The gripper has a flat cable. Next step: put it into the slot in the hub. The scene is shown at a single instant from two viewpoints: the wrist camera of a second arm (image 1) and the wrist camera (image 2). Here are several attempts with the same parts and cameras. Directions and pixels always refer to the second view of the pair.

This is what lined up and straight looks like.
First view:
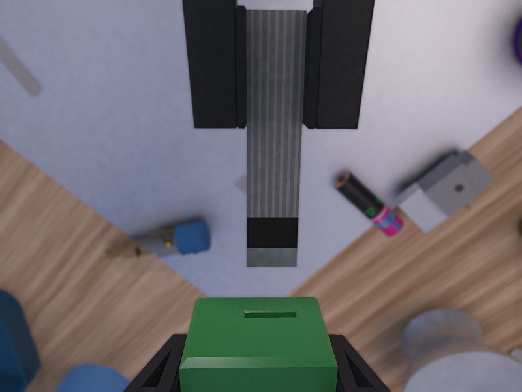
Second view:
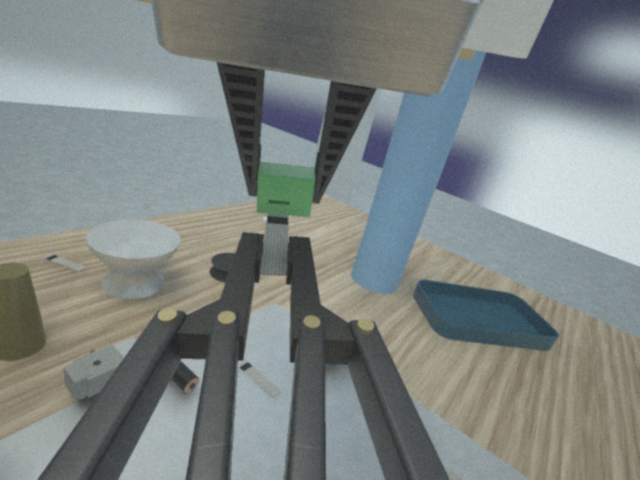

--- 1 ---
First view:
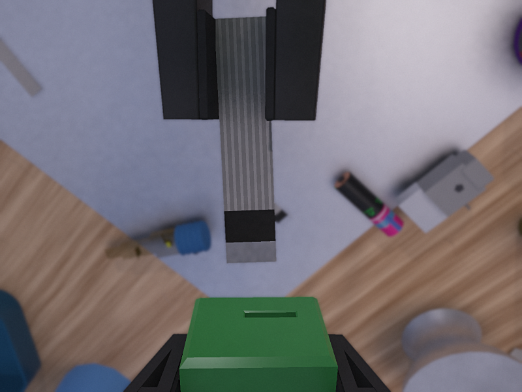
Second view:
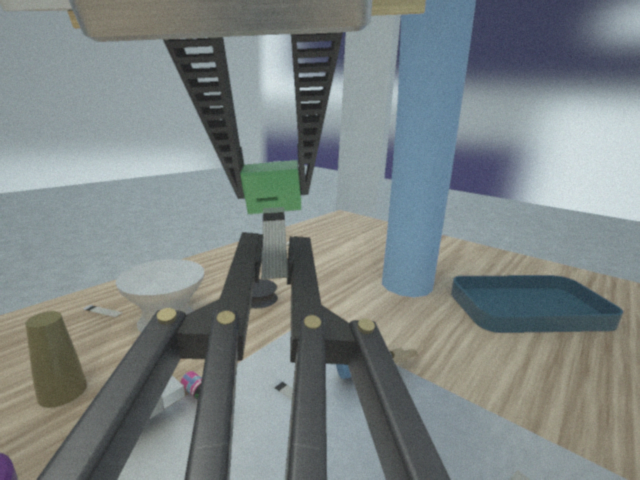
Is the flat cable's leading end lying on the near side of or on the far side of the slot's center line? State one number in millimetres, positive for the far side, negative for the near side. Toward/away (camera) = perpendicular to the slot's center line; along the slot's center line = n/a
-1.0
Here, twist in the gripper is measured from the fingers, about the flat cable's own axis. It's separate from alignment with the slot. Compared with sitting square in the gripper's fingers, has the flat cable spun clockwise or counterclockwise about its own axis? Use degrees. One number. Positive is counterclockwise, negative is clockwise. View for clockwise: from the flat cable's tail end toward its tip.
8
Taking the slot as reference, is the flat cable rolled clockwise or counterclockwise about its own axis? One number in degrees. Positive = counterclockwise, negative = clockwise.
-2
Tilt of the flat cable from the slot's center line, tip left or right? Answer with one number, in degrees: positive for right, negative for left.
-6
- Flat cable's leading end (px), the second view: [273, 208]
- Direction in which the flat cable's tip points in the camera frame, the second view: [-0.11, -0.62, 0.78]

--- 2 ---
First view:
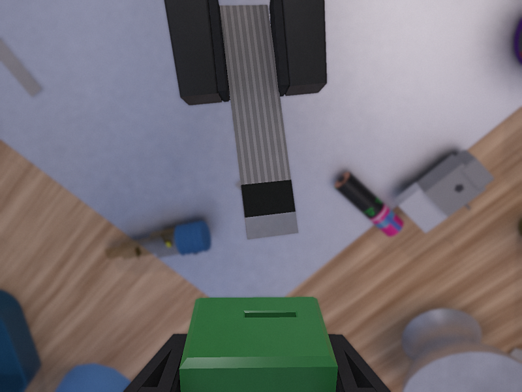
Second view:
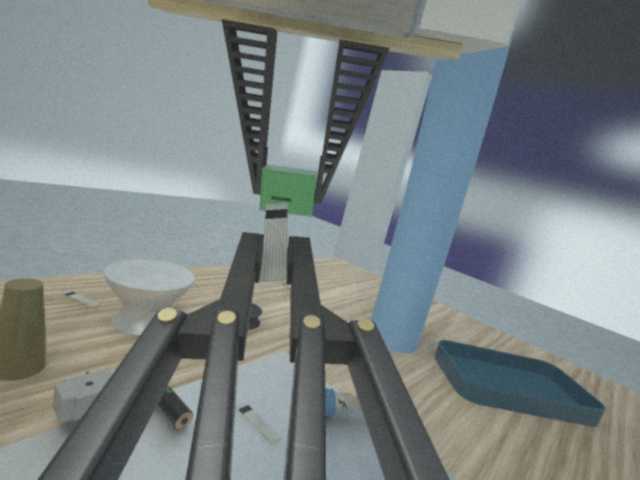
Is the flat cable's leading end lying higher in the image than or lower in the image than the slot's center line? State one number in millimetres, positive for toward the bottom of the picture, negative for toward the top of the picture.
-1.4
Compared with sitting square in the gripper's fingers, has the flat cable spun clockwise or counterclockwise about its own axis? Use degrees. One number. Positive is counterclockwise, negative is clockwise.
10
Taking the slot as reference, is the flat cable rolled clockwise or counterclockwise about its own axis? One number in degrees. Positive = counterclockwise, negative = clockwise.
10
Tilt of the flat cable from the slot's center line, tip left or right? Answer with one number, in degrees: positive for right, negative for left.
-4
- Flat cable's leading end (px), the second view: [276, 204]
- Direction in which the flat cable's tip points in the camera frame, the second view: [-0.06, -0.68, 0.73]

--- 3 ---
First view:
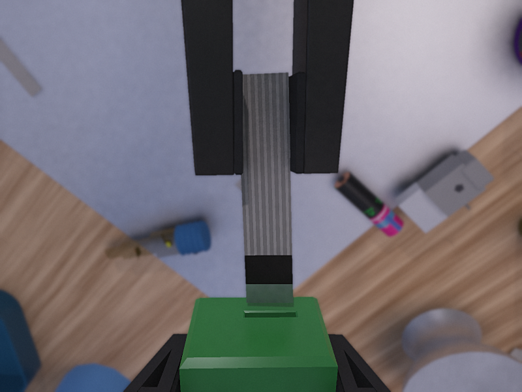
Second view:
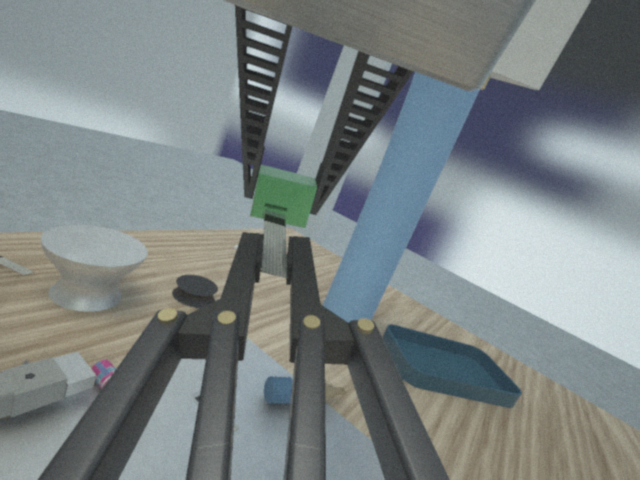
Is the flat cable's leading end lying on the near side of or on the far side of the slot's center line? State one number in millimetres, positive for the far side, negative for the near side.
2.1
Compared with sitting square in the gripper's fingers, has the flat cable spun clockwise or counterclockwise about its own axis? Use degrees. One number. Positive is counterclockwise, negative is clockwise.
-15
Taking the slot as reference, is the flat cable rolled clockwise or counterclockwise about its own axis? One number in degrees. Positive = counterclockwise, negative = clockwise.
-6
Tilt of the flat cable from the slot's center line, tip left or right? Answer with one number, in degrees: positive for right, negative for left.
-1
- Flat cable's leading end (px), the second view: [275, 213]
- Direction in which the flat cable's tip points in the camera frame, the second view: [-0.10, -0.55, 0.83]

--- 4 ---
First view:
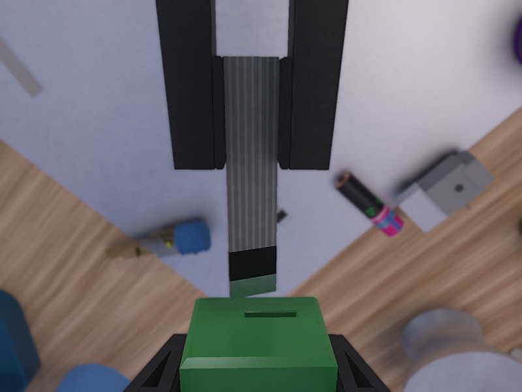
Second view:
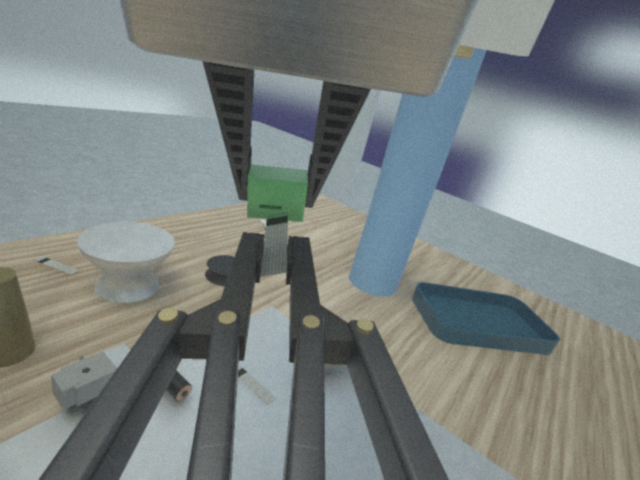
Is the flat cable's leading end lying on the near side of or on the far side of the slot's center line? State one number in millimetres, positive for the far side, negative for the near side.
1.1
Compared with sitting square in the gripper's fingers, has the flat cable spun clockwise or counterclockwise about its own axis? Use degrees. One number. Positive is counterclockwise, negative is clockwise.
17
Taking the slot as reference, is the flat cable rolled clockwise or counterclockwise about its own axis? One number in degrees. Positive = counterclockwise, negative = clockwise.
17
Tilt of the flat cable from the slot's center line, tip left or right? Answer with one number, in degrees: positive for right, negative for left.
-1
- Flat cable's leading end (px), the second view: [277, 214]
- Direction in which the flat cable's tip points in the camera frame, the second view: [-0.07, -0.53, 0.84]
